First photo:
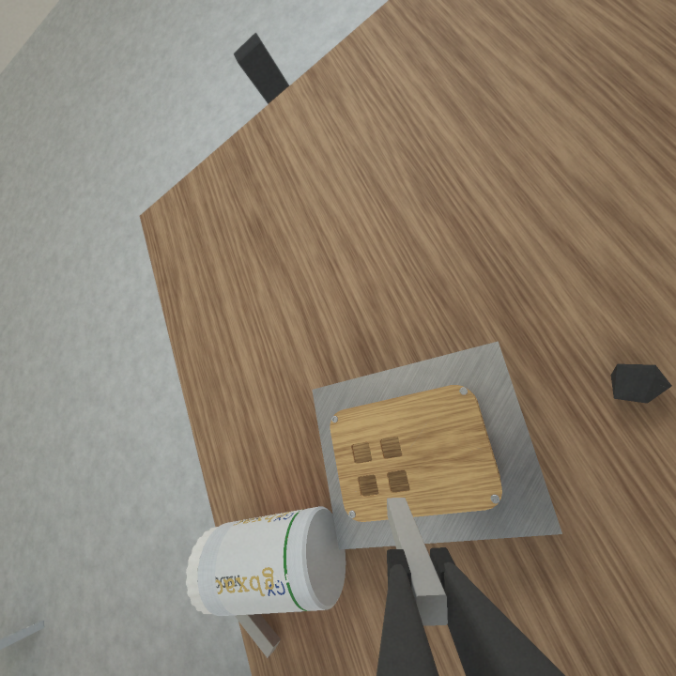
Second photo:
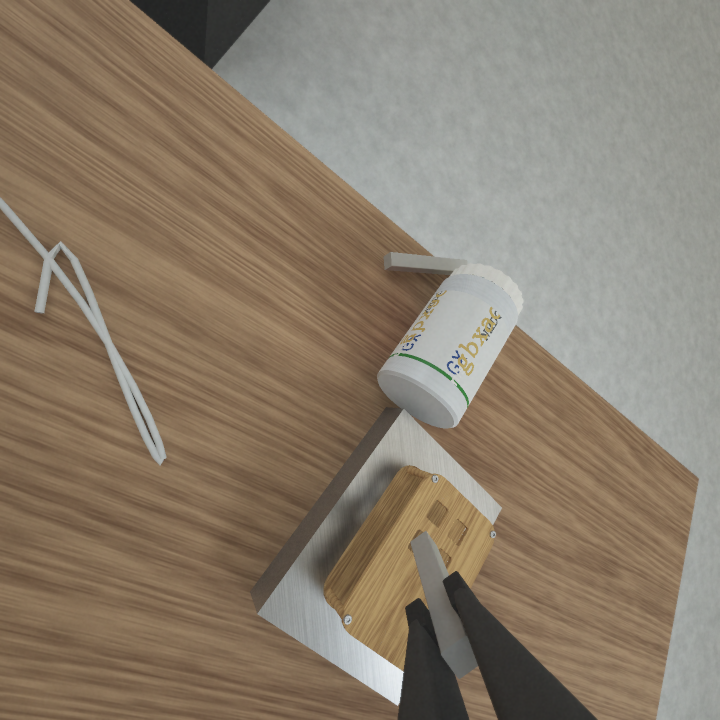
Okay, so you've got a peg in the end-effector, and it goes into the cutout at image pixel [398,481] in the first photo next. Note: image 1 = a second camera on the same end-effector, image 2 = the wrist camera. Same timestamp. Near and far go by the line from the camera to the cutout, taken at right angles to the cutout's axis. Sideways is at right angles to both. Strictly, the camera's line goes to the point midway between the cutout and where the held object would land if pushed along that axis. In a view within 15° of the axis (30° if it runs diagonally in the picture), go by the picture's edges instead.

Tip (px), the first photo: (396, 507)
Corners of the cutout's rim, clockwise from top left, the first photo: (386, 472), (405, 470), (410, 491), (391, 493)
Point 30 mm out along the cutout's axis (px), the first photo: (385, 492)
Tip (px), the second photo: (423, 544)
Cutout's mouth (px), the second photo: (419, 544)
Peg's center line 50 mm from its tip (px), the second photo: (444, 604)
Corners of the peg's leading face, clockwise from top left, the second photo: (409, 542), (426, 530), (437, 546), (421, 558)
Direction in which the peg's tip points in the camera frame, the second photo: [0.00, 0.00, 1.00]
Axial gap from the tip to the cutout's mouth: 16 mm
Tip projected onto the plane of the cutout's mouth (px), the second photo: (407, 534)
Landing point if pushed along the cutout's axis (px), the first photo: (402, 500)
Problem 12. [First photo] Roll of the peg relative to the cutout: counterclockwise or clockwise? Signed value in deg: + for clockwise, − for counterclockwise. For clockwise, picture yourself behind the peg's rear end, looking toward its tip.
12
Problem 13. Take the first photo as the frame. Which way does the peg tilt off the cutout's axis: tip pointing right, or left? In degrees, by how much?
Left, 23°
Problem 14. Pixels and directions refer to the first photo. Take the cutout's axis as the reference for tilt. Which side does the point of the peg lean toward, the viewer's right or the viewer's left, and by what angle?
The viewer's left, 23°
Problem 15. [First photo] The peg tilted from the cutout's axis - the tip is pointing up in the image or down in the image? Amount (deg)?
Up, 11°
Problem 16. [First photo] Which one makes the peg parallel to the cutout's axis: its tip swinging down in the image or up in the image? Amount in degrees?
Down, 11°
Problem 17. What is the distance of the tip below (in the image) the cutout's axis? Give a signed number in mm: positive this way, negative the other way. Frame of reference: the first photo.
11
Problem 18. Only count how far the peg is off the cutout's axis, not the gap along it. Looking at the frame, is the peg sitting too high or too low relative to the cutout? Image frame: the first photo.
Too low
